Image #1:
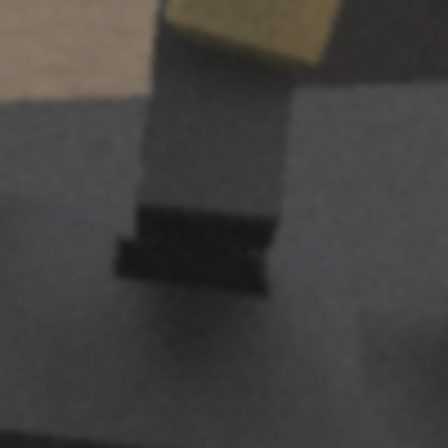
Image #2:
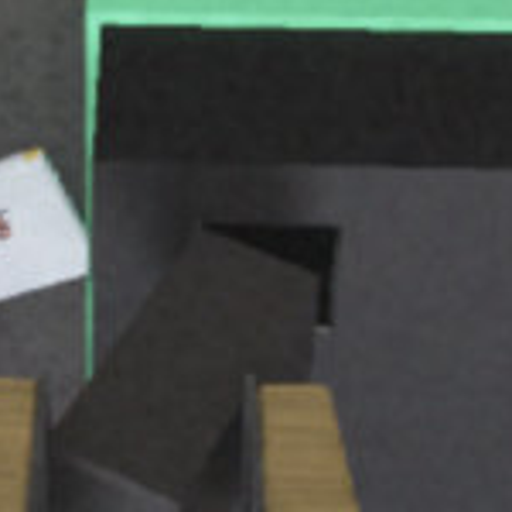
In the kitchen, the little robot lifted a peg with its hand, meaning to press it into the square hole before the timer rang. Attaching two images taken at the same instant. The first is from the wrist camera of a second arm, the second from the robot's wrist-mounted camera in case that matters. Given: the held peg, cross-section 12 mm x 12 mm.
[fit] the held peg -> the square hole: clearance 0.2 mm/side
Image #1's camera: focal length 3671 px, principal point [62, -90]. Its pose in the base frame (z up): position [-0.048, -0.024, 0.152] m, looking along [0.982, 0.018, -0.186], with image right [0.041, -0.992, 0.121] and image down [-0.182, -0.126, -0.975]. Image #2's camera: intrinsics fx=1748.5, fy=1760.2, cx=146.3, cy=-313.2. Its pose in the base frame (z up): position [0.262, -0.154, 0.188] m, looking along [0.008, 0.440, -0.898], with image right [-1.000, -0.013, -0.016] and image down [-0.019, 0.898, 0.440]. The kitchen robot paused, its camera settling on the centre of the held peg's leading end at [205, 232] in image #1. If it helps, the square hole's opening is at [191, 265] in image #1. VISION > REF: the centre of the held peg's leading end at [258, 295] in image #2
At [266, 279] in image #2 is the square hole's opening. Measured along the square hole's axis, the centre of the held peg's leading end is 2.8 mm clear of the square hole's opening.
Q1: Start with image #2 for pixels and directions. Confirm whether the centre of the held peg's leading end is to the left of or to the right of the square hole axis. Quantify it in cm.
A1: 0.08 cm left

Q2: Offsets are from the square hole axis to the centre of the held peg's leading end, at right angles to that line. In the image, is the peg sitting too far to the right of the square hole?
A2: No

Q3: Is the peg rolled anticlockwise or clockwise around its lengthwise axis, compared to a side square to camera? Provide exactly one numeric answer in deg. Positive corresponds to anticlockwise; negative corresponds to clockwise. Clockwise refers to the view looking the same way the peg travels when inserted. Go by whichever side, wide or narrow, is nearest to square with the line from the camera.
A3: 21

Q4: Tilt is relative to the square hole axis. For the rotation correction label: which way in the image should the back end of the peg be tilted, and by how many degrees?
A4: Right, 28°

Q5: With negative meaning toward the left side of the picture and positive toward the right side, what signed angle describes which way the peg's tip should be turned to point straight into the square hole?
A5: -28°
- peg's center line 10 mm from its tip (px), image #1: [216, 118]
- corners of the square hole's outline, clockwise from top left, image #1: [120, 236], [263, 255], [265, 296], [116, 277]
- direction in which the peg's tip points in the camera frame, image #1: [-0.11, 0.95, -0.30]
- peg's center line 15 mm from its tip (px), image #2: [181, 414]
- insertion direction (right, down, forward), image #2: [0.02, -0.44, 0.90]
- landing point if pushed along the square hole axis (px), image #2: [257, 272]
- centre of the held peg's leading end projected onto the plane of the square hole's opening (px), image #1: [200, 264]
